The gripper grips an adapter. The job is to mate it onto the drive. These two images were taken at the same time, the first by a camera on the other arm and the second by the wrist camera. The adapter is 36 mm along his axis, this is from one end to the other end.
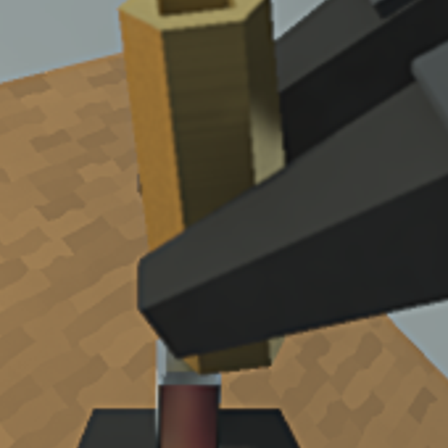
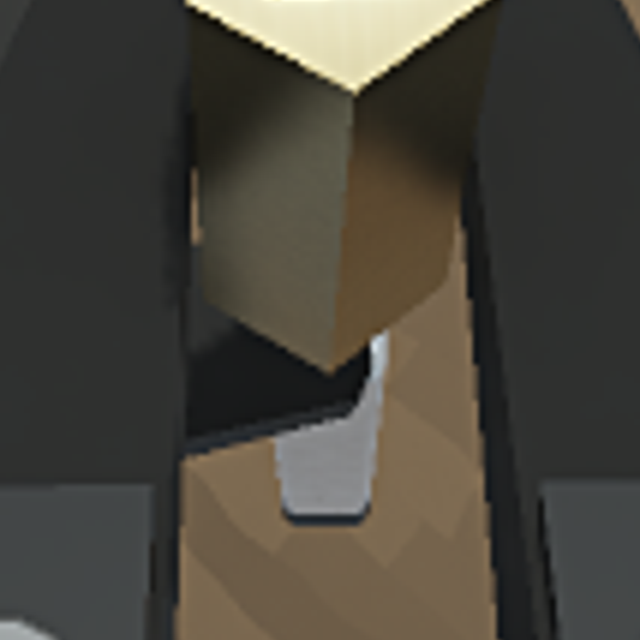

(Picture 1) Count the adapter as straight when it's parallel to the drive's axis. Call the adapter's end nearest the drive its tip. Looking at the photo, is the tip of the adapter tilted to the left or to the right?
To the right.
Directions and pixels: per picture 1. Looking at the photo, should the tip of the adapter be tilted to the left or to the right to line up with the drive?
To the left.
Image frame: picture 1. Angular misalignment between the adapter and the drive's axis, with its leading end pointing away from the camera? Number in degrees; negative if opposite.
-1.1
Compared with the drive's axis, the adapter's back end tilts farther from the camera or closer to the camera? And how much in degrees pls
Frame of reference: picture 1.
Farther, 1.1 deg
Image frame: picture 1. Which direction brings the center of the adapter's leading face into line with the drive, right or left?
Left
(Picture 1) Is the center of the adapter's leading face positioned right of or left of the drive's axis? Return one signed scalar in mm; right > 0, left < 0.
3.9
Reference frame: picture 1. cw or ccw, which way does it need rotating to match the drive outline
cw
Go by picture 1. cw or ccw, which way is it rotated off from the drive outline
ccw
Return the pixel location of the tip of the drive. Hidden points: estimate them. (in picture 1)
[188, 353]
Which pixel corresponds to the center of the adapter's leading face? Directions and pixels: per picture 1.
[227, 329]
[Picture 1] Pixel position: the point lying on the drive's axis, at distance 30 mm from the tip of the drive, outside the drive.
[192, 93]
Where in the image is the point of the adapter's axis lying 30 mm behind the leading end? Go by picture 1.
[200, 60]
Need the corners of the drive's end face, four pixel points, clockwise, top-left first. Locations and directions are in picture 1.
[162, 335], [212, 334], [216, 373], [163, 374]
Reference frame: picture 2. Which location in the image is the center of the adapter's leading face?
[320, 215]
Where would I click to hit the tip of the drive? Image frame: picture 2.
[321, 142]
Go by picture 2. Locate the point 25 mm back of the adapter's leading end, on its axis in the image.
[333, 15]
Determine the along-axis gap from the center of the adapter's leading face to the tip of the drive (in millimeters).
3.1 mm
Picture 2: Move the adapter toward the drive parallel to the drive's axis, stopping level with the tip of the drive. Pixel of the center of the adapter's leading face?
[320, 228]
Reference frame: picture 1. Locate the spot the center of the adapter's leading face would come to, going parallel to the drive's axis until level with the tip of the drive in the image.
[226, 354]
